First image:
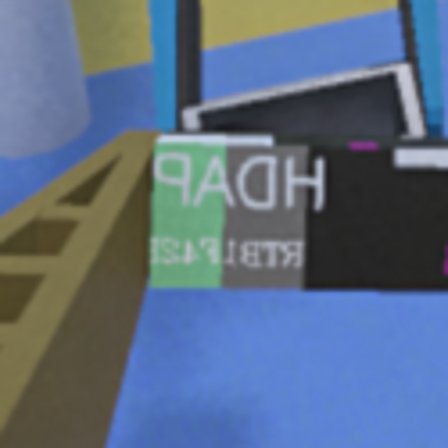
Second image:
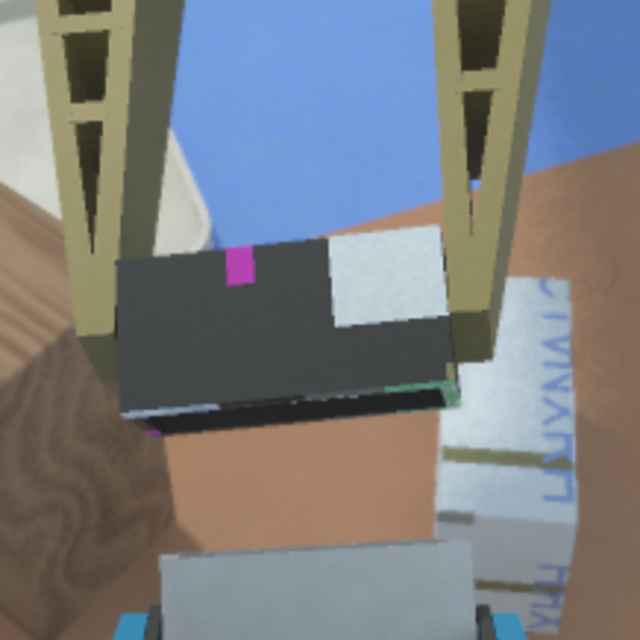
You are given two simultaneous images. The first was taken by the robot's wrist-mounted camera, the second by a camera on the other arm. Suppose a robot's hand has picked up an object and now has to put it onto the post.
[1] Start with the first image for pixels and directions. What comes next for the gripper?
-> Tilt the object's back end 2° left and 8° up in the image, pivoting on its leading end. Turn it 14° counterclockwise, as seen from its back end. Move the object 1.8 mm left and 8.5 mm up in the image. Then push it straight on.

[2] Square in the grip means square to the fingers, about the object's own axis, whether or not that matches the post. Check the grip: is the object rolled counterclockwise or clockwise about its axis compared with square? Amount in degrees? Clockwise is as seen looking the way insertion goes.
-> 0°
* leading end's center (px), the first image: (319,197)
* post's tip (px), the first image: (303,122)
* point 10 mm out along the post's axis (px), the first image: (301,115)
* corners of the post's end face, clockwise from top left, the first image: (181,110), (408,63), (425,135), (195,184)
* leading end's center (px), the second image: (296,412)
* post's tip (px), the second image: (312,548)
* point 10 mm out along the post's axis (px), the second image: (306,431)
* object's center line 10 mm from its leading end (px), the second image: (289,308)
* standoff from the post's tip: 12.0 mm
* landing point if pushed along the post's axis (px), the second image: (302,543)
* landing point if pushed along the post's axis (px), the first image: (319,198)

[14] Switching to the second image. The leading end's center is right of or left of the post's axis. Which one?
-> left

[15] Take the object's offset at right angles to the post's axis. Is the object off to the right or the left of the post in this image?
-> The left

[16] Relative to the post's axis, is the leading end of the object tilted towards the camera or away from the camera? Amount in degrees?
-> towards, 8°
